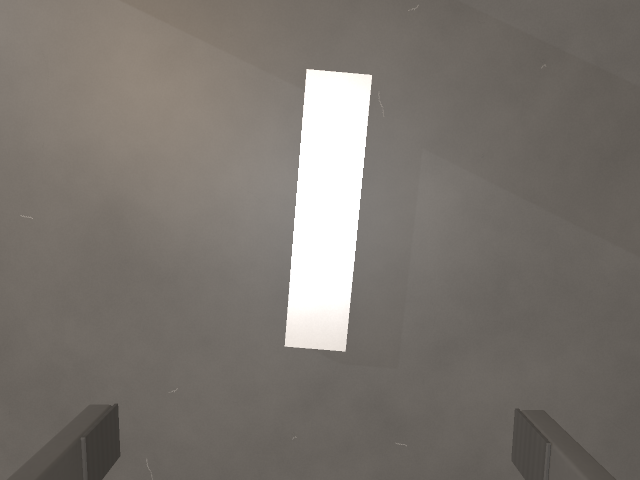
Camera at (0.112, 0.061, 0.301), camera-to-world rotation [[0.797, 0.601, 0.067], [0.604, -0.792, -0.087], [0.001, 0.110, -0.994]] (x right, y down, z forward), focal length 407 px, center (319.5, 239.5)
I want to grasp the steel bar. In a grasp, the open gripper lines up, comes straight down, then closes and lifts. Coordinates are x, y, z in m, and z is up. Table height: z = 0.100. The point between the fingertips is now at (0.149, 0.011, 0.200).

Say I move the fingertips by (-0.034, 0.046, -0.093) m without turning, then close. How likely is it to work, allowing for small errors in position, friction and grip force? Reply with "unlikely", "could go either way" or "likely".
likely

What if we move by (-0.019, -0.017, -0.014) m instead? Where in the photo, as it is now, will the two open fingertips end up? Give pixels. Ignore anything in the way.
(57, 409) and (403, 413)

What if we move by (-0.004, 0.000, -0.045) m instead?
(170, 354) and (448, 358)

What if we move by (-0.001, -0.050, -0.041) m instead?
(94, 466) and (371, 469)

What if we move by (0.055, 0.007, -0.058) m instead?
(308, 410) and (558, 413)

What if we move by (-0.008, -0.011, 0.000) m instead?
(70, 443) and (461, 448)

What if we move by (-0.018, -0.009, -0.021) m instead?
(87, 382) and (417, 386)
